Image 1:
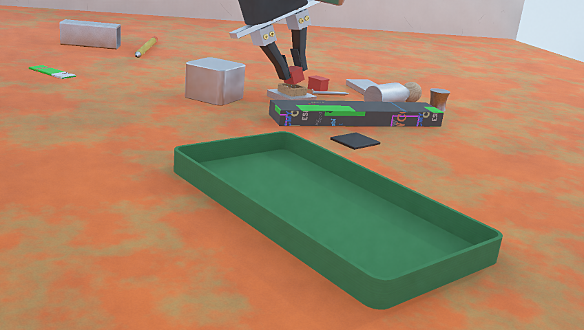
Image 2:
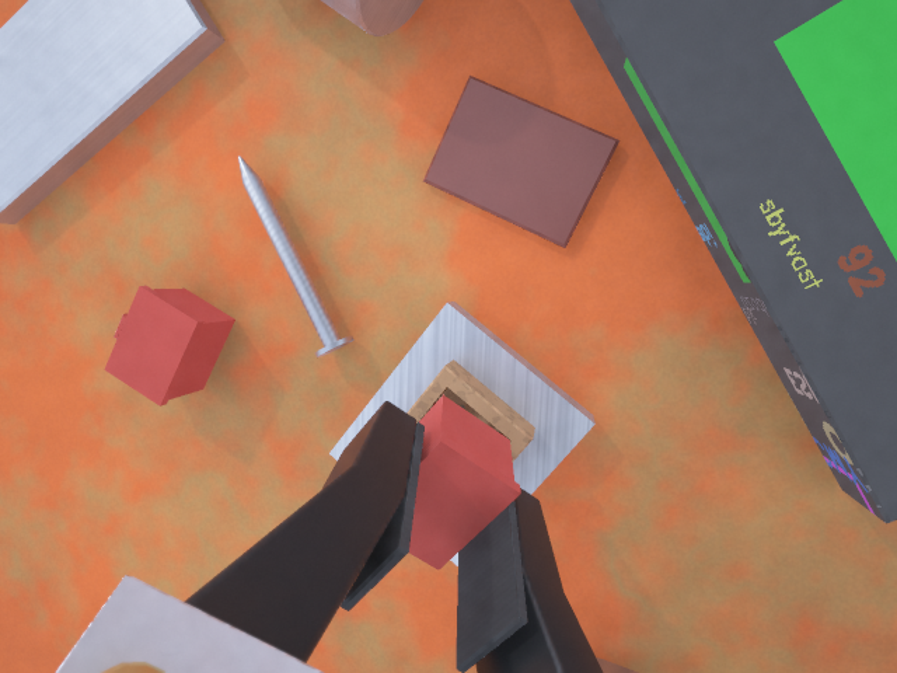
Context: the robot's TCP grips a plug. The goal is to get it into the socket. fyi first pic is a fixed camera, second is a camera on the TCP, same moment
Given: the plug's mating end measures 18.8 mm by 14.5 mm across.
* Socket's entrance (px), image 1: [292, 85]
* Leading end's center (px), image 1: [294, 81]
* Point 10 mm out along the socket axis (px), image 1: [293, 76]
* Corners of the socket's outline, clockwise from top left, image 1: [281, 84], [292, 83], [303, 87], [292, 88]
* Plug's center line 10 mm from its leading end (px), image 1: [292, 72]
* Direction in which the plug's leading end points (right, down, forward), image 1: [0.26, 0.87, 0.42]
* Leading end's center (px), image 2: [443, 452]
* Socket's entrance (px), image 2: [446, 452]
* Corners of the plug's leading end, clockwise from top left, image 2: [443, 394], [509, 439], [444, 504], [379, 465]
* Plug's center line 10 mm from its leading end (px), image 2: [441, 490]
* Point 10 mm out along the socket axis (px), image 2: [434, 470]
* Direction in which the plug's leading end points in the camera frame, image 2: [0.03, -0.42, 0.91]
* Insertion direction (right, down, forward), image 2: [0.20, -0.10, 0.97]
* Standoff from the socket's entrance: 5.1 mm
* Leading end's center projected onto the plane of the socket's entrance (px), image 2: [449, 443]
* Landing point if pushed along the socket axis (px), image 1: [294, 86]

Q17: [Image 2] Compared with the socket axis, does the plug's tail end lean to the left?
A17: No

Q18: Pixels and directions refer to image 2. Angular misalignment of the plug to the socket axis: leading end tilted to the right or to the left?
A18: Left

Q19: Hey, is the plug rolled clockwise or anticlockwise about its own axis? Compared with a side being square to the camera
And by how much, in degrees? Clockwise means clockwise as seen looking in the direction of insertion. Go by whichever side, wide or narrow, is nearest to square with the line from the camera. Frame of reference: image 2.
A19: Clockwise, 34 degrees

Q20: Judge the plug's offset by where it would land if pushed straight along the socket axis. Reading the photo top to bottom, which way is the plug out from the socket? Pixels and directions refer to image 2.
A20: Toward the top

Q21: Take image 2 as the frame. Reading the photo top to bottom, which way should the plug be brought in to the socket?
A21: Toward the bottom

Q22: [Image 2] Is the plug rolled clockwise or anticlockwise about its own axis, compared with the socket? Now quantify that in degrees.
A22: Clockwise, 1 degree

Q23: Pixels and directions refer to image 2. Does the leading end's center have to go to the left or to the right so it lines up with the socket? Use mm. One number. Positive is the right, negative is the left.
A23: -0.6

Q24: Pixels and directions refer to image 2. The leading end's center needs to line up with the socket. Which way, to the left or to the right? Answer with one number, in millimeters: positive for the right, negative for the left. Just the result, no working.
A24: -0.6

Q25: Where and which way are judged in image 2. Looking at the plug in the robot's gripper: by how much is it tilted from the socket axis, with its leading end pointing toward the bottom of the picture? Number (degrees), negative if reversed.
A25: -19

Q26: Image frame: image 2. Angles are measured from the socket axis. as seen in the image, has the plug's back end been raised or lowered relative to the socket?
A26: it's been lowered.

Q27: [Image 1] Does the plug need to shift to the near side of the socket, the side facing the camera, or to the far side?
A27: far

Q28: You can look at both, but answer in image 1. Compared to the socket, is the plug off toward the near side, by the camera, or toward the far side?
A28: Toward the near side, 0.9 mm.
